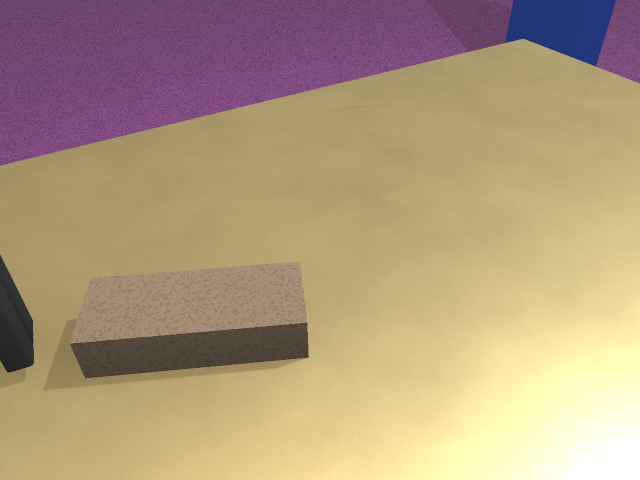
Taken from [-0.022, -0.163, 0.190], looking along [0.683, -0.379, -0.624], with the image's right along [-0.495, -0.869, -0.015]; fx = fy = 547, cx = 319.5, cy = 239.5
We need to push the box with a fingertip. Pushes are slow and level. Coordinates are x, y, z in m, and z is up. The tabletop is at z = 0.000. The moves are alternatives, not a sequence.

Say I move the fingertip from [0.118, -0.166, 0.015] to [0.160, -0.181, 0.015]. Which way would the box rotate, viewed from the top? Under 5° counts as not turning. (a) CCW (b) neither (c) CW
c

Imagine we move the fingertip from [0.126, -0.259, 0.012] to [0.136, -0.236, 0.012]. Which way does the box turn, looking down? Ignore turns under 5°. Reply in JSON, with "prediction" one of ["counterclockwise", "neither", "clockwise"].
{"prediction": "neither"}

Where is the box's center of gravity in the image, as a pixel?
[197, 317]

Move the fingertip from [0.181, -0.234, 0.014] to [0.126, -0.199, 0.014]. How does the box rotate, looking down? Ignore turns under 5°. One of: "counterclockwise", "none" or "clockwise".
clockwise

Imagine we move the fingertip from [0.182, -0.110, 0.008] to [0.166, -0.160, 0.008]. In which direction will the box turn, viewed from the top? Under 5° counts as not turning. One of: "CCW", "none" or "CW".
none

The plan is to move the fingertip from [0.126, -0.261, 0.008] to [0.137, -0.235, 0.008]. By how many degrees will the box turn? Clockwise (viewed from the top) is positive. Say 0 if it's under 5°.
0
